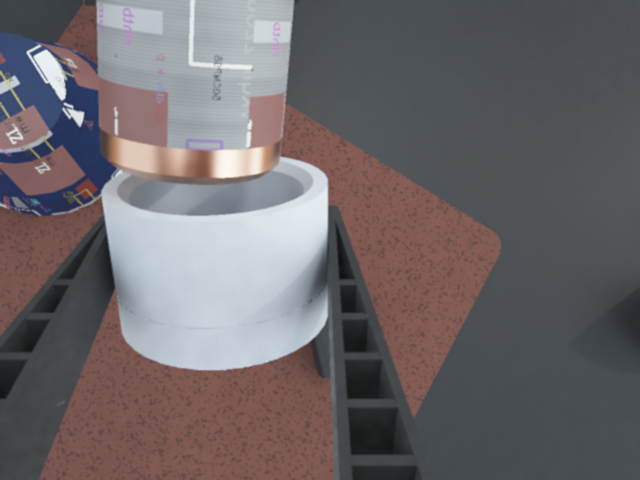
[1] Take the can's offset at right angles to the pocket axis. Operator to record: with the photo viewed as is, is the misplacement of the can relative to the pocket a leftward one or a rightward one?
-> Leftward
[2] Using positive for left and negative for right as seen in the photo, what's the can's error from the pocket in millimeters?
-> +4.9 mm
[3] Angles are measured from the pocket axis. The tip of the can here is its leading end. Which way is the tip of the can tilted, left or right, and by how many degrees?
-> Left, 7 degrees
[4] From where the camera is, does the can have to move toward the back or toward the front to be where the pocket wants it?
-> back
